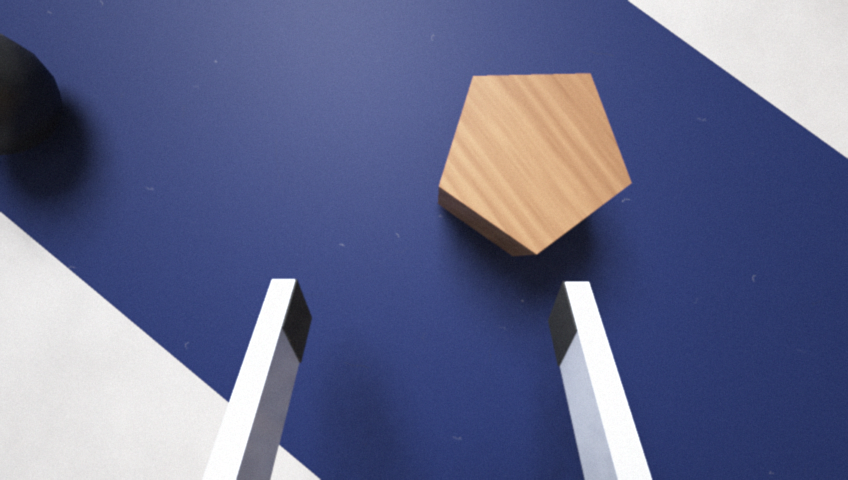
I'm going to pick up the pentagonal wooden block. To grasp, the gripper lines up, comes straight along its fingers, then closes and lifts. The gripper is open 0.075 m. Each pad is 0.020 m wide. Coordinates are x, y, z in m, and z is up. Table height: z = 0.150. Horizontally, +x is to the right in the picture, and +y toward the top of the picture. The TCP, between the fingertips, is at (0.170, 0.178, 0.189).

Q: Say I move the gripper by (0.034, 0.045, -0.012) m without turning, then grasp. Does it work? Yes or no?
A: Yes
